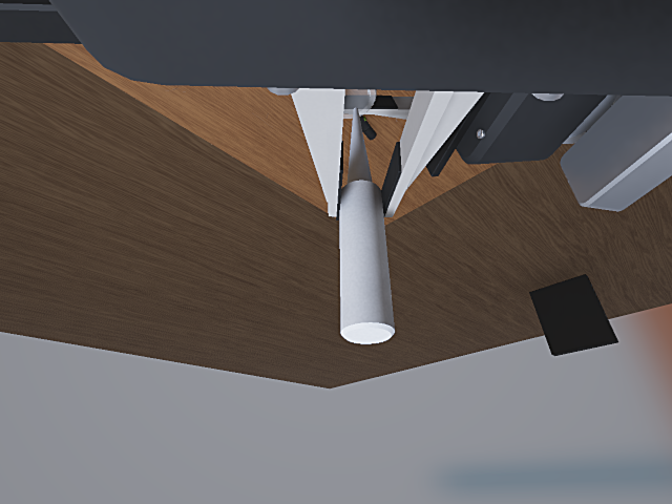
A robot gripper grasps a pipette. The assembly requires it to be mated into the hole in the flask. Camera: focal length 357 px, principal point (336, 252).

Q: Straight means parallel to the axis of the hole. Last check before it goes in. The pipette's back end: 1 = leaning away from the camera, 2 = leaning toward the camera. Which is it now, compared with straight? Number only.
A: 2

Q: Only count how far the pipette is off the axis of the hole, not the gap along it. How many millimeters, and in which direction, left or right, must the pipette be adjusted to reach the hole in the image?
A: 0.8 mm, left

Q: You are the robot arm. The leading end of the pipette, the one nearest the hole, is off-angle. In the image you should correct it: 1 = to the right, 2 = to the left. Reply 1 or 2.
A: 2

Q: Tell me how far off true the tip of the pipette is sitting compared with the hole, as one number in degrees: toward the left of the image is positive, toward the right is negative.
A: -6°
